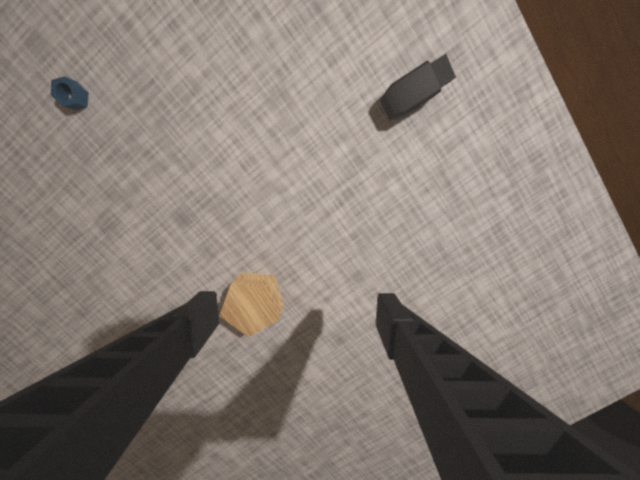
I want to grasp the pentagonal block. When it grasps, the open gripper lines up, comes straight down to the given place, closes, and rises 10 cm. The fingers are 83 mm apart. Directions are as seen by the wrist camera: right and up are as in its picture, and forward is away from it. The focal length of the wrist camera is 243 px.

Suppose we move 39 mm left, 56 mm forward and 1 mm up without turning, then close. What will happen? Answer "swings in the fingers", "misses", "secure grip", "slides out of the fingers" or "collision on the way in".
secure grip

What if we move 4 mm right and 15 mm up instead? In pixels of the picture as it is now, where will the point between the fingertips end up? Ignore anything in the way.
[305, 280]

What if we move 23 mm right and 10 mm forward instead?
[339, 304]

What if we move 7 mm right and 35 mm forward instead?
[312, 294]

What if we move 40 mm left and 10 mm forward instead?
[228, 303]
